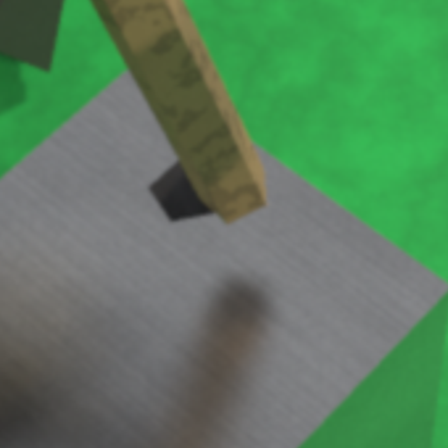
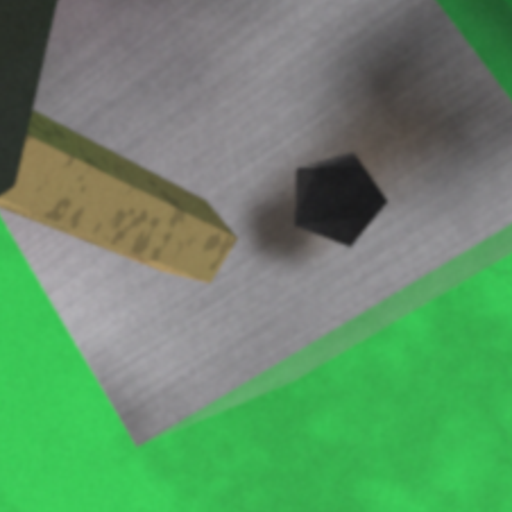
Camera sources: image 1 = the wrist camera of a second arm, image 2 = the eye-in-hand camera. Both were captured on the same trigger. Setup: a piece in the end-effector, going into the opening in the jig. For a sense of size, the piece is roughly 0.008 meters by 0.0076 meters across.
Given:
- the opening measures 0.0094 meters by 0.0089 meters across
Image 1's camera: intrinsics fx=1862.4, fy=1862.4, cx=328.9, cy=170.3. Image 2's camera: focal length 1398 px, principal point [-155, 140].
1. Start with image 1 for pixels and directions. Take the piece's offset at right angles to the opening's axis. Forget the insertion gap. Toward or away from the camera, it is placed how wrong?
Too much toward the camera

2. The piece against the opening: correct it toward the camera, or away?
away

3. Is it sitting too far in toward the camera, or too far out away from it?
Too far in toward the camera

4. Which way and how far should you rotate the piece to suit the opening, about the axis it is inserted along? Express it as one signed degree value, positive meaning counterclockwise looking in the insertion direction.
-9°

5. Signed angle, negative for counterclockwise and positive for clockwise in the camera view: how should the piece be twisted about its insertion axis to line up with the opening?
9°

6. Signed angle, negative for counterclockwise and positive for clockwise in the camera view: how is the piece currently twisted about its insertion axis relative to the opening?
-9°

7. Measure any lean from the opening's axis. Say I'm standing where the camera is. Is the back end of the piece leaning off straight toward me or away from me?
Toward

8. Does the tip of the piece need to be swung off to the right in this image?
No.

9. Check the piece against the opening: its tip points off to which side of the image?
Right

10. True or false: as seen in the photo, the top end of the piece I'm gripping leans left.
True

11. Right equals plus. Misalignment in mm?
5.6 mm

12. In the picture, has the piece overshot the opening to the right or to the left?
It has overshot to the right.

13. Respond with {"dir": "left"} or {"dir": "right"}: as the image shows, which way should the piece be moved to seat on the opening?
{"dir": "left"}
